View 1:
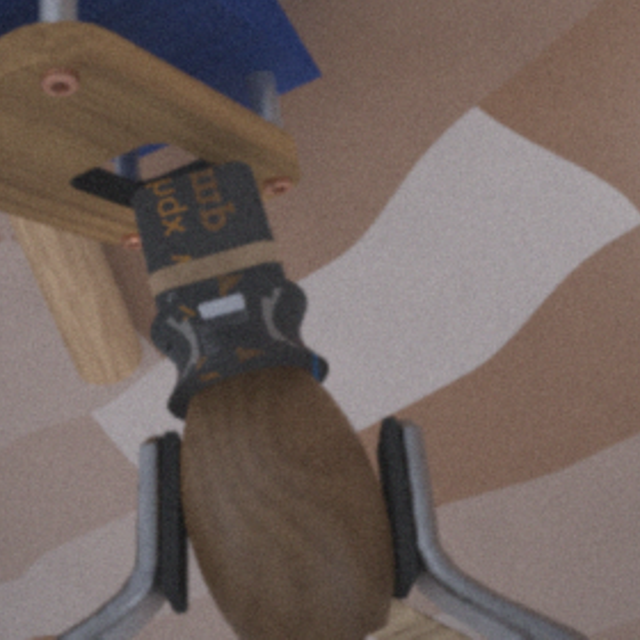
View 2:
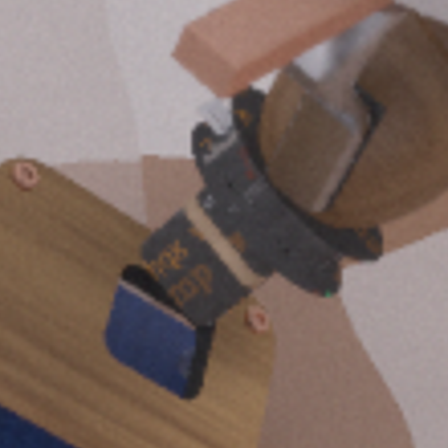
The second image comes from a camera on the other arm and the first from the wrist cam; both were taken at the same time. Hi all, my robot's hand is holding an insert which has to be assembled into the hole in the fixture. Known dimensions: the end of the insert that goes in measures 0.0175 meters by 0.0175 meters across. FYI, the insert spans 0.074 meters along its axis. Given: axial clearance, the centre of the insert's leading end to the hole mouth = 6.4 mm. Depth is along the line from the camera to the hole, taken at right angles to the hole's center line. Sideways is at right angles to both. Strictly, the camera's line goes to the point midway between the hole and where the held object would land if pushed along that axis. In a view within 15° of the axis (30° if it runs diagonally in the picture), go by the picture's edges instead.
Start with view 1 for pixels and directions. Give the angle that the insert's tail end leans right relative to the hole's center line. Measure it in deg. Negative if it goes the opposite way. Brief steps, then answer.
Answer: Tip at [196, 199]
50 mm back along its center line: [292, 537]
If it were straight, that would be at [241, 548]
The difference has a component of 49.5 px right
At about 7.86 px/mm, that's 49.5 / 7.86 = 6.3 mm
Its tail end leans asin(6.3 / 50) = 7° that way, so its tip points left
So: 7

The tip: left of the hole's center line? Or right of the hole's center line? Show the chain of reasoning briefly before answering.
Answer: Tip at [196, 199], hole at [149, 179]
Gap along the axis ≈ 6.4 mm
Pushed straight in, it lands at [191, 160]
Its miss has a component of 43.7 px right
Scale that way ≈ 6.57 px/mm
Offset = 43.7 / 6.57 = 6.7 mm
So: Right

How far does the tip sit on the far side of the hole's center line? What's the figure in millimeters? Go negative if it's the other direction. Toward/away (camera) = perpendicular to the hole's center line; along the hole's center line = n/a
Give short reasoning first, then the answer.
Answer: View 1: tip at [196, 199], hole at [149, 179]
View 2: tip at [191, 273], hole at [161, 331]
Let g be the gap along the axis, d the offset away from view 1's camera, and s the offset to the right in view 1
s ≈ 6.7 mm
In view 1 it looks 3.6 mm out along the axis: 0.91 g + 0.41 d - 0.01 s = 3.6
In view 2 it looks -5.0 mm across the axis (down is positive): 1.0 d + 0.08 s = -5.0
Solving: g = 6.5 mm, d = -5.5 mm
So: -5.5

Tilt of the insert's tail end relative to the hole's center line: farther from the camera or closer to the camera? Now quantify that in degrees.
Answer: Closer, 5°

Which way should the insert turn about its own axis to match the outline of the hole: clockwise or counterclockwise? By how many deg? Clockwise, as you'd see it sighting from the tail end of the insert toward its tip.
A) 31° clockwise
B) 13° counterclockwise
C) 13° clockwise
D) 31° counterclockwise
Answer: D

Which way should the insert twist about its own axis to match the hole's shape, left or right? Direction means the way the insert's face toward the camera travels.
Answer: Left
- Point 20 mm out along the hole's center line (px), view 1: [162, 303]
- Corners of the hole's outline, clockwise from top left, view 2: [125, 256], [219, 313], [197, 408], [99, 350]
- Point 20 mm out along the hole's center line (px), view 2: [233, 281]
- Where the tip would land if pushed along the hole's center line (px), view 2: [169, 289]
